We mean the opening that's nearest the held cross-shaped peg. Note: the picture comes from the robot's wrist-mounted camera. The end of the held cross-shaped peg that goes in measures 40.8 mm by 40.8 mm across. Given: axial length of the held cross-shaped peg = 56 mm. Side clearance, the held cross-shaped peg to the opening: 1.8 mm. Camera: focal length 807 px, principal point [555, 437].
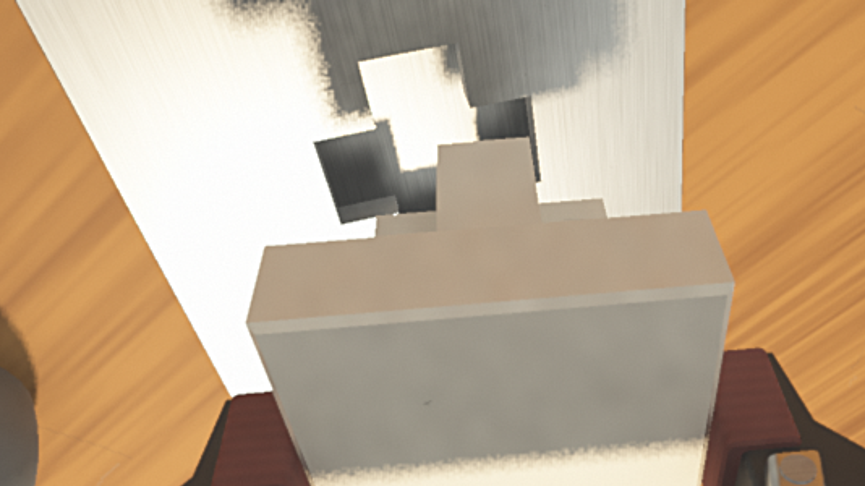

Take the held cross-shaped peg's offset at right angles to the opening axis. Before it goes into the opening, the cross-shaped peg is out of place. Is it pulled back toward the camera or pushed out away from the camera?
Pushed out

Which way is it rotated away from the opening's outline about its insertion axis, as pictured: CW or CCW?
CW

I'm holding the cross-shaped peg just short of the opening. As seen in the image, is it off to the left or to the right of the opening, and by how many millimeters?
To the right, 7 mm

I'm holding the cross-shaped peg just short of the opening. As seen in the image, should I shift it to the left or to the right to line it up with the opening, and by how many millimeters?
To the left, 7 mm

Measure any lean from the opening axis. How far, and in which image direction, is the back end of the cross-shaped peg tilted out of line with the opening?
8.7° to the left
